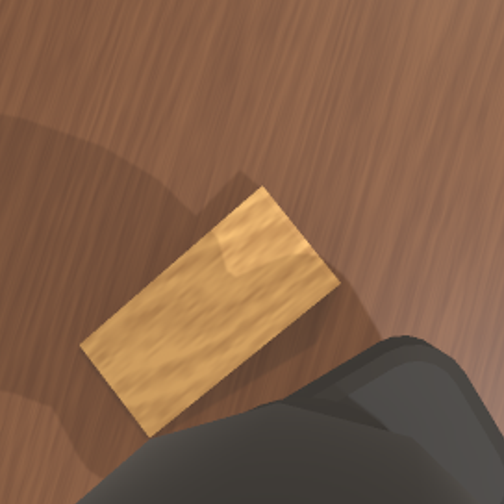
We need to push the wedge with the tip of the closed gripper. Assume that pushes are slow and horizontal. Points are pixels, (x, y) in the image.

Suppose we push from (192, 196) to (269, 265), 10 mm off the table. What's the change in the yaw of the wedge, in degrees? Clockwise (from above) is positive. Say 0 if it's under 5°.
24
